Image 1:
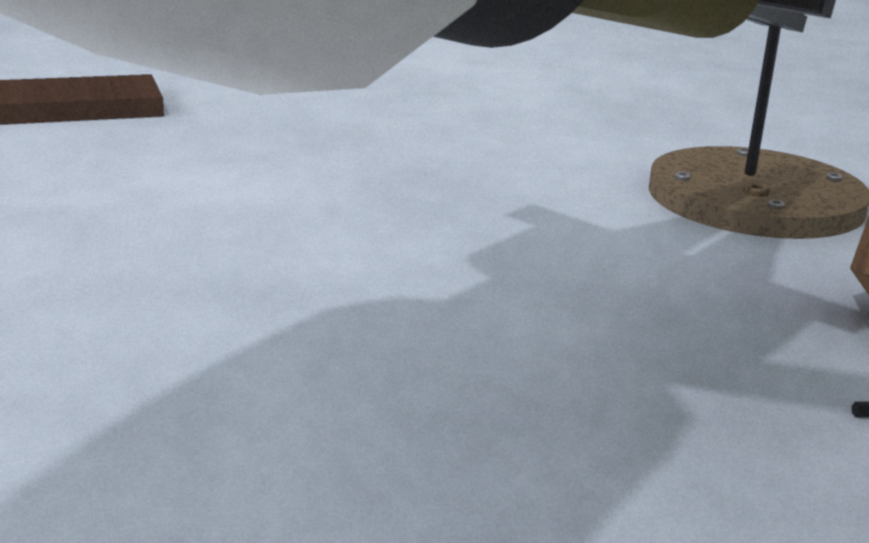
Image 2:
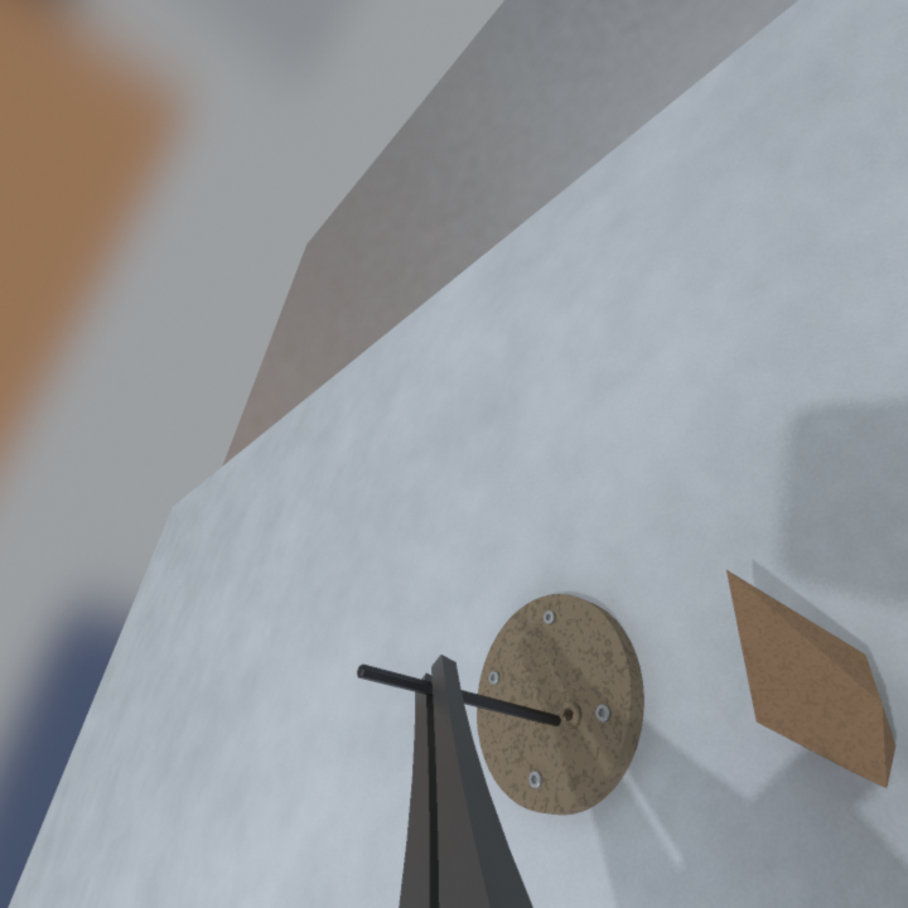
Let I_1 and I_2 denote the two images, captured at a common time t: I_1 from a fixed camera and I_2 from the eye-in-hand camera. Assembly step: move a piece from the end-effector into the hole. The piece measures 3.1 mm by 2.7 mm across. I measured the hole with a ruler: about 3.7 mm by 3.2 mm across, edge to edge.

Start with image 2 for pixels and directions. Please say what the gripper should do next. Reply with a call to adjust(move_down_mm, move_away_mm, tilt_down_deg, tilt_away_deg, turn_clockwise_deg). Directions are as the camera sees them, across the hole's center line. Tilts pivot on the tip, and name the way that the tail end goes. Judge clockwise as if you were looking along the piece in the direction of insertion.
adjust(-2.4, -0.4, 0, 0, 3)
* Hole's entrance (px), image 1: x=756, y=186
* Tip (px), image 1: x=749, y=174
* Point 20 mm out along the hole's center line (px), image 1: x=769, y=116
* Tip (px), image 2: x=557, y=721
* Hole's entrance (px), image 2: x=568, y=714
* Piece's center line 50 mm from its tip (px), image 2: x=413, y=684
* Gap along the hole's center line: 3.2 mm
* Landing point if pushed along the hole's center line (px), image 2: x=565, y=723
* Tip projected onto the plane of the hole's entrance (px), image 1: x=747, y=185
